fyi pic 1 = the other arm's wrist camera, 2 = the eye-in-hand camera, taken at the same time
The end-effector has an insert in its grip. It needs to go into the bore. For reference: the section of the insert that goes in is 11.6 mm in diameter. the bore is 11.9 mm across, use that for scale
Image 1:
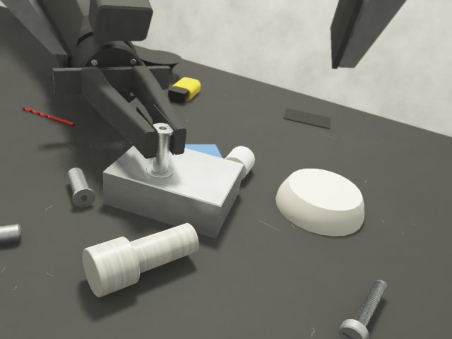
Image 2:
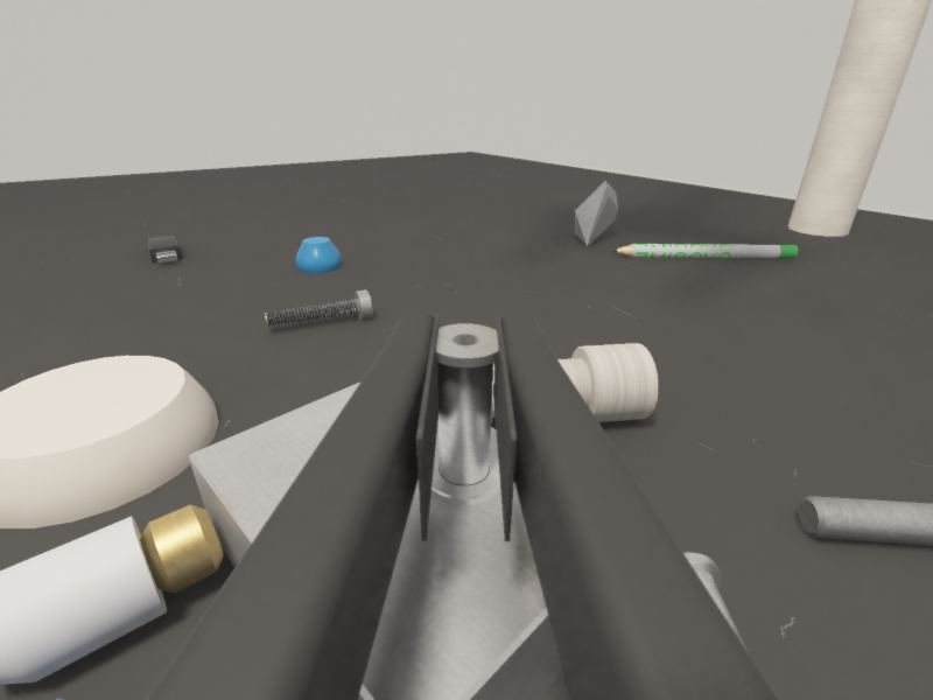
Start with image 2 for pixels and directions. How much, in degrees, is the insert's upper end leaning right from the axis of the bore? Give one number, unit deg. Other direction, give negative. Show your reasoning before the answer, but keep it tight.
Tip at (464, 467)
30 mm back along its center line: (465, 352)
If it were straight, that would be at (465, 352)
The difference has a component of 0.6 px right
At about 4.92 px/mm, that's 0.6 / 4.92 = 0.1 mm
Its upper end leans asin(0.1 / 30) = 0° that way
=> 0
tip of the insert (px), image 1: (160, 169)
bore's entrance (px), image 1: (159, 169)
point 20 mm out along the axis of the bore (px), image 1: (161, 145)
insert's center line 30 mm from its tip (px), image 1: (162, 132)
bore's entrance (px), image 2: (464, 467)
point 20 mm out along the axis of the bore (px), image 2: (464, 395)
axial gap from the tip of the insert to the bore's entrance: 0.2 mm
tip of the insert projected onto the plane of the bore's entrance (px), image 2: (464, 467)
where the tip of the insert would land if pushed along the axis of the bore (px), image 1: (159, 169)
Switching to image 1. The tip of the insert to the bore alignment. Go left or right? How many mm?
0.0 mm
